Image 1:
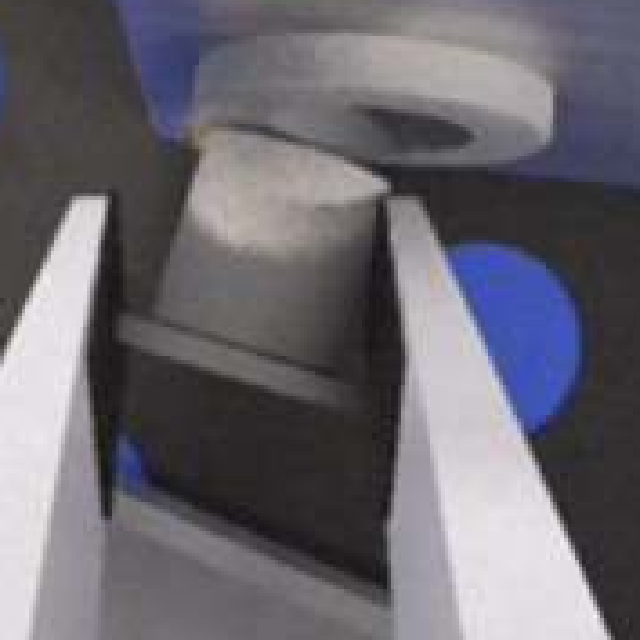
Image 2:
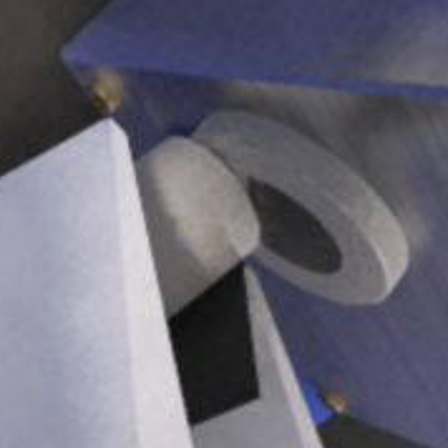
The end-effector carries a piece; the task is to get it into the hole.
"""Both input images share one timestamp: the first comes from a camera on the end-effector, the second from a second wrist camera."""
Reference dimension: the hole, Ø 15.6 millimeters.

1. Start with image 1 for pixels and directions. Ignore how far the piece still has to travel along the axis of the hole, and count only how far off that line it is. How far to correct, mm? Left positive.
-5.3 mm

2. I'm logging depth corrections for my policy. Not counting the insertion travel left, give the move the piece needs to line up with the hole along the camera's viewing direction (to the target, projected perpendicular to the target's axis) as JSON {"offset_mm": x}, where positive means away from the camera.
{"offset_mm": -6.4}

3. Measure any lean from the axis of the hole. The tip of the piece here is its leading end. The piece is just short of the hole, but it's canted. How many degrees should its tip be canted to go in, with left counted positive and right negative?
+12°

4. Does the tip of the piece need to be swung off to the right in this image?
No.

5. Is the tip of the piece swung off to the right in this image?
Yes.
